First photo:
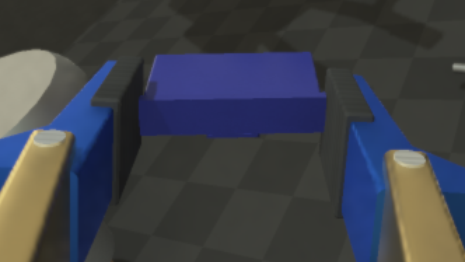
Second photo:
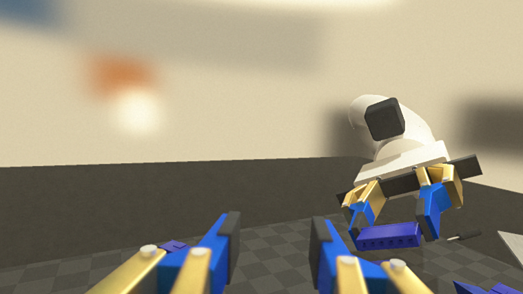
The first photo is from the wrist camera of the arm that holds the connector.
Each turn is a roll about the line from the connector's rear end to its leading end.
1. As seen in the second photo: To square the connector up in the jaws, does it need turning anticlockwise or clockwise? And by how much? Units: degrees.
4° anticlockwise
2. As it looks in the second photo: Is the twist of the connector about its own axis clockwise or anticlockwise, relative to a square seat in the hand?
Clockwise
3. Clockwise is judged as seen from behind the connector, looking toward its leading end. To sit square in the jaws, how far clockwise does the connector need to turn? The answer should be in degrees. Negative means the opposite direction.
4
